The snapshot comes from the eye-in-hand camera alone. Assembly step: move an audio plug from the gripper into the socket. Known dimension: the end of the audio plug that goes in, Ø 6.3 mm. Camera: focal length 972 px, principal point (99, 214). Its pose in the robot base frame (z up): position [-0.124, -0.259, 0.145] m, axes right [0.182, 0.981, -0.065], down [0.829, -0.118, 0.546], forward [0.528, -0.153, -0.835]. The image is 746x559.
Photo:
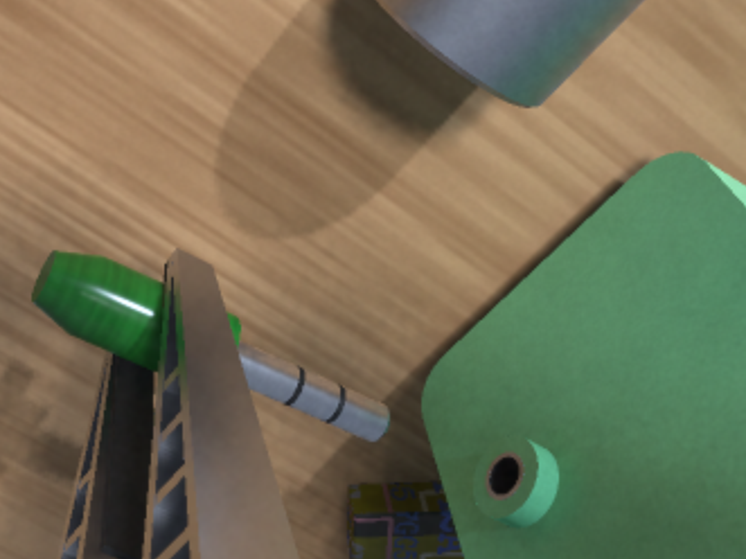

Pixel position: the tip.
(381, 425)

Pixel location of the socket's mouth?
(504, 475)

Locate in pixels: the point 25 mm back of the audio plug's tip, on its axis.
(246, 365)

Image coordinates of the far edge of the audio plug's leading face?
(374, 421)

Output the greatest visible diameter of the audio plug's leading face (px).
28

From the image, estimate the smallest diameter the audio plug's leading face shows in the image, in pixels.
15

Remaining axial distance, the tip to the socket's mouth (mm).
26.8 mm

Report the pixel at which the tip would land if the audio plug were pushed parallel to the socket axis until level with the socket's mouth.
(510, 488)

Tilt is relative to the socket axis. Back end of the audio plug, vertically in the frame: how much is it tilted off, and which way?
2°, down

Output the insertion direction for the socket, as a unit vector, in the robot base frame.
[0.64, 0.76, 0.00]

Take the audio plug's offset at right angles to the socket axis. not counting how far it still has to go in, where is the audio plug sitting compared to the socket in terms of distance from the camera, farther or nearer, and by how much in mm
nearer, 2.7 mm

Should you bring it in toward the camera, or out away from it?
Out away from it

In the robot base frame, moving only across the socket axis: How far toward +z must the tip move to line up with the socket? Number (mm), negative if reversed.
-3.0

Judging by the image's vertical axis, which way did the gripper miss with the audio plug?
Down

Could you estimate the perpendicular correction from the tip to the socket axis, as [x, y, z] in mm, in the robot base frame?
[0.2, -0.2, -3.0]

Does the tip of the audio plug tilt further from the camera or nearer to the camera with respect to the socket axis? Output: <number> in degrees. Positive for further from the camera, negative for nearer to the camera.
-2

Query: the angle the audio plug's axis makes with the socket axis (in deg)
3
